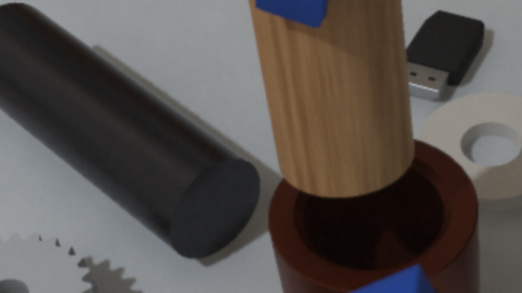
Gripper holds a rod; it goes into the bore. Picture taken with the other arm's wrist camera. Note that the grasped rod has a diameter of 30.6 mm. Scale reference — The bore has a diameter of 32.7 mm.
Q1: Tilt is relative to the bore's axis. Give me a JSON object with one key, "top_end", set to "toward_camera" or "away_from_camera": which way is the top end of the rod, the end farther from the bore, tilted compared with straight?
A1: {"top_end": "away_from_camera"}
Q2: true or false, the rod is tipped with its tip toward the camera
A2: true
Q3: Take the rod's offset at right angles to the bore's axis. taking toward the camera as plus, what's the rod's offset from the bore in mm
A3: -6 mm
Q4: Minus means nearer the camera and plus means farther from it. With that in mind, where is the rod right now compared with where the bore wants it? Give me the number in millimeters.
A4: +6 mm
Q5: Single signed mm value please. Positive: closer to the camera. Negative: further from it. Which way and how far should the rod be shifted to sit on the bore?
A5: 6
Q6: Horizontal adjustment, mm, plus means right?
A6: 4 mm
